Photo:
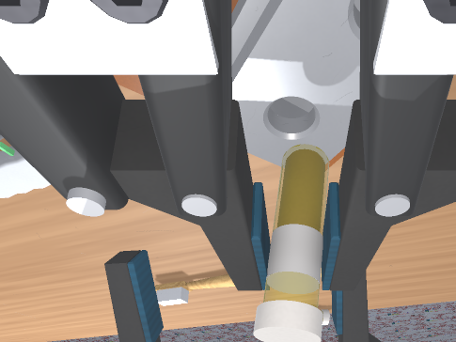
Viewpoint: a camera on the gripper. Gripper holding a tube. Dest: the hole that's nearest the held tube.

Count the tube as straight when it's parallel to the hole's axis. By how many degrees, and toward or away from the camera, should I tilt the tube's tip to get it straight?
3 degrees, toward the camera.

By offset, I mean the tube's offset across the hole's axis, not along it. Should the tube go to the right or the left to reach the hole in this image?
The left

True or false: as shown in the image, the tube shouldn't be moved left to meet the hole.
False

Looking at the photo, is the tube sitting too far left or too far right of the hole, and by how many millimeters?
Too far right, 3.6 mm

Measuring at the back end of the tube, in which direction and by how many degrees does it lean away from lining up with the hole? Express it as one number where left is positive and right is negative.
+5°

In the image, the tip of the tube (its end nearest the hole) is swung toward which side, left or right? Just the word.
right

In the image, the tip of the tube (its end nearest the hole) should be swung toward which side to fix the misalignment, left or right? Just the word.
left
